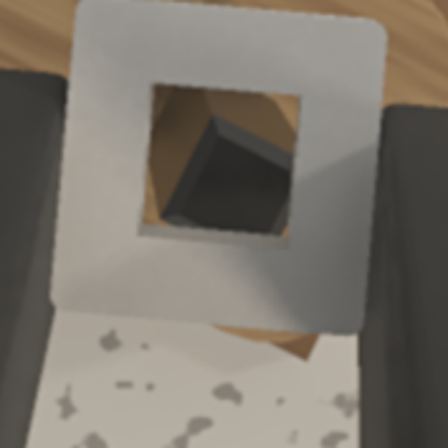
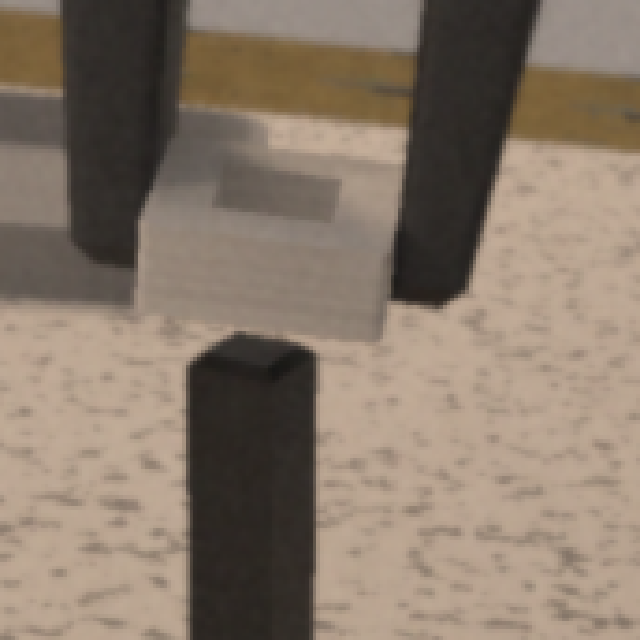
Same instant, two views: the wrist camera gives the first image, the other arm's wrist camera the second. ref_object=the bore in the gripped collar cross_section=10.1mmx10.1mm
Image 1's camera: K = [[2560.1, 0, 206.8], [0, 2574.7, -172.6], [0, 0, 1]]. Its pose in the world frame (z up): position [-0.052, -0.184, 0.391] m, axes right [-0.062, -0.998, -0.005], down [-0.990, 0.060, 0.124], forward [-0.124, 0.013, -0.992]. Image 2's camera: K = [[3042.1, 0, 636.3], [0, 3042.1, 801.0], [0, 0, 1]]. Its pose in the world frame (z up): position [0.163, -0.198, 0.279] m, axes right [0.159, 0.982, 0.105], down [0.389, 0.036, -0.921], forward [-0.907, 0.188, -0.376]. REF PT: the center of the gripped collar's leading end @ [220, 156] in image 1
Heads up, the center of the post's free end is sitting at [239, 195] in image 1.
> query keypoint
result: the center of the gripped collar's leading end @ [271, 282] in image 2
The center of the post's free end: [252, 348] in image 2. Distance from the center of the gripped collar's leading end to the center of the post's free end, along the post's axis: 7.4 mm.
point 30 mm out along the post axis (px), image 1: [270, 274]
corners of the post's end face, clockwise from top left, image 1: [219, 134], [299, 175], [258, 255], [178, 215]
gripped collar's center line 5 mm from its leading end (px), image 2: [275, 227]
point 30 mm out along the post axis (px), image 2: [251, 7]
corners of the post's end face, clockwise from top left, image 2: [201, 352], [237, 330], [301, 343], [267, 366]
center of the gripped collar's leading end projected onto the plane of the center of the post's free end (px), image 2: [271, 364]
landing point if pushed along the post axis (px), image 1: [215, 142]
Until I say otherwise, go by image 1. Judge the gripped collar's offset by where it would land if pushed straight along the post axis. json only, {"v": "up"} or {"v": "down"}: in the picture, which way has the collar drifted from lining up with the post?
{"v": "up"}
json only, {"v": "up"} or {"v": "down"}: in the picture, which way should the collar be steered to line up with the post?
{"v": "down"}
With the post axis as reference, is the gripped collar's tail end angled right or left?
left
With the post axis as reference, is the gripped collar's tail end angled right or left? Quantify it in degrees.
4° left
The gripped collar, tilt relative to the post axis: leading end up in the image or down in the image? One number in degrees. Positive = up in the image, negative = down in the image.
-4
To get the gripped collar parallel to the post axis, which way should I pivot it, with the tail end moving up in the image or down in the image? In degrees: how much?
4° down
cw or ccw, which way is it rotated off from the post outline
ccw
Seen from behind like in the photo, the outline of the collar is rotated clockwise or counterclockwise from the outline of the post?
counterclockwise
